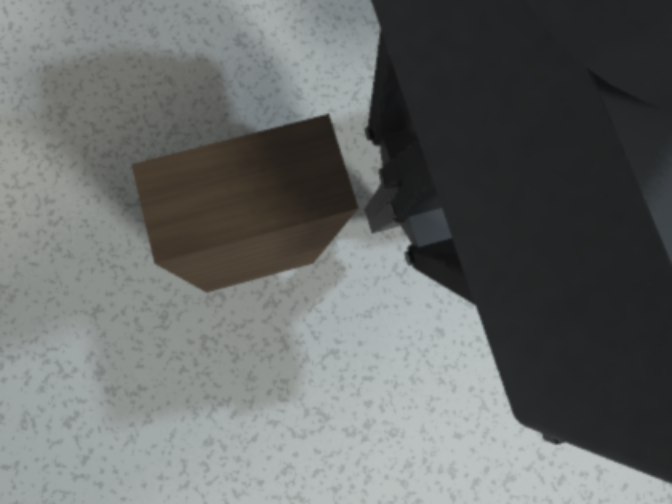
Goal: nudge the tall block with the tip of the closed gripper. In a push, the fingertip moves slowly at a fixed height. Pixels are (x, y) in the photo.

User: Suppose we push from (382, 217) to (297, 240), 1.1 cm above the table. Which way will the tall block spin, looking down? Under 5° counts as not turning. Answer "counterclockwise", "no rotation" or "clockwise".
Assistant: no rotation

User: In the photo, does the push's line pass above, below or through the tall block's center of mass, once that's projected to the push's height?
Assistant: Through it

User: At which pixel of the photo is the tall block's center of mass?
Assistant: (250, 229)
